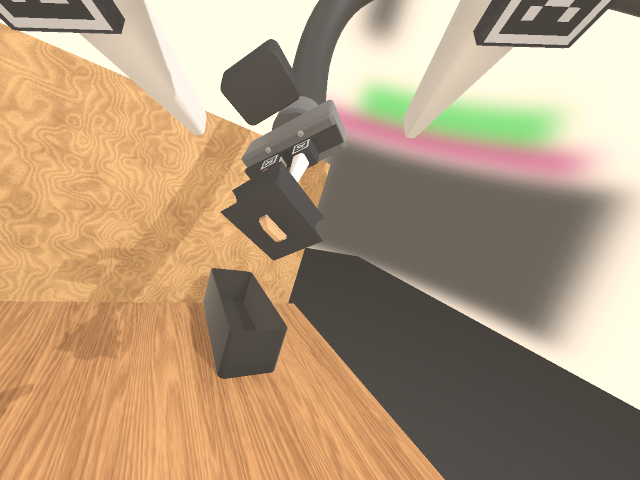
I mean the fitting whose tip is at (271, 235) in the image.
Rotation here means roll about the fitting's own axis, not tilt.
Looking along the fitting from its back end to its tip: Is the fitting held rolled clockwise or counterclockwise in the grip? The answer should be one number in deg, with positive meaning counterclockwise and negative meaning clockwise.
-5
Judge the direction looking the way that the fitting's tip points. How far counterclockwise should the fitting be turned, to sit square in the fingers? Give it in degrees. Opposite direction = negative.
+5
